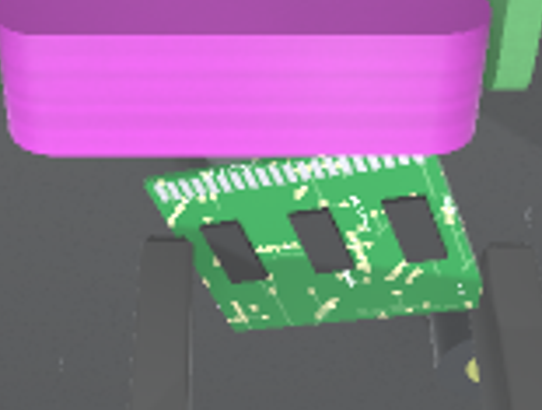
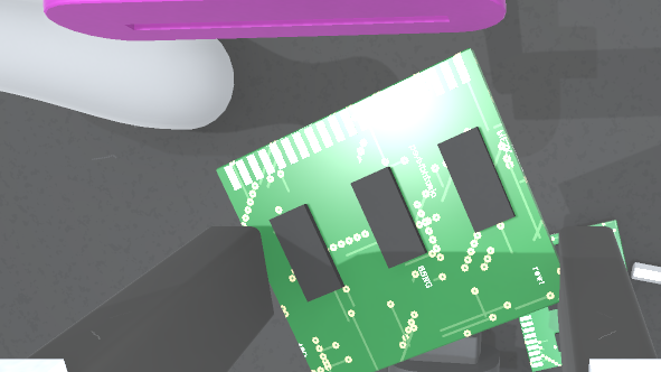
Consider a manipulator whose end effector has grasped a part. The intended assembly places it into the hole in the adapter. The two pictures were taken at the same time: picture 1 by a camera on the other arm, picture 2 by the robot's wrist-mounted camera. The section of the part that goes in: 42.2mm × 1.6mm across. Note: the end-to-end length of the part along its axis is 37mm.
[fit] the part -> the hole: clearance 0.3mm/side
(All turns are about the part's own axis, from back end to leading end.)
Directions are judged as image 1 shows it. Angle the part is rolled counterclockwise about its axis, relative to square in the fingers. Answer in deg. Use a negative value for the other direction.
-9

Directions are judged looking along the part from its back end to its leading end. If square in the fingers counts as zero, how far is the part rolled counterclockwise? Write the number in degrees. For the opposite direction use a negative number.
9

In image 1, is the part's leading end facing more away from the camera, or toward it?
toward
